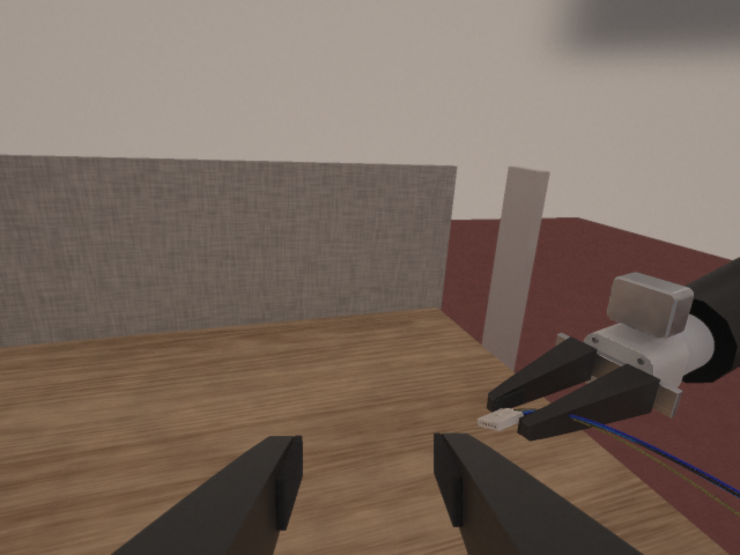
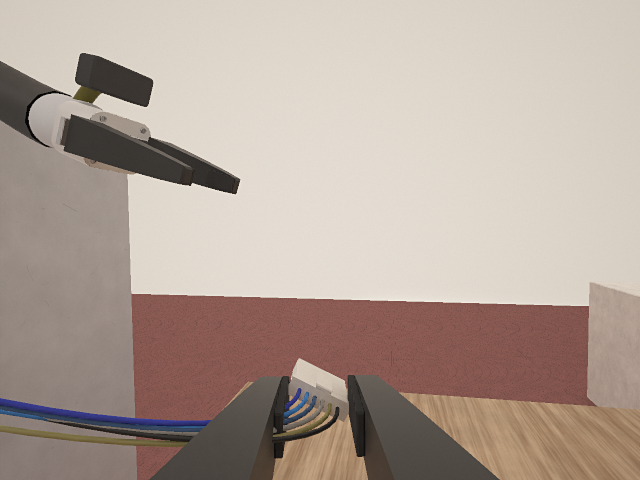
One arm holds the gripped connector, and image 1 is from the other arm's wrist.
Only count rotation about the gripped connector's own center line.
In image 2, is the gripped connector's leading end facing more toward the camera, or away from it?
Away

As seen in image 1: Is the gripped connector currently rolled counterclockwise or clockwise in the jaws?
Counterclockwise
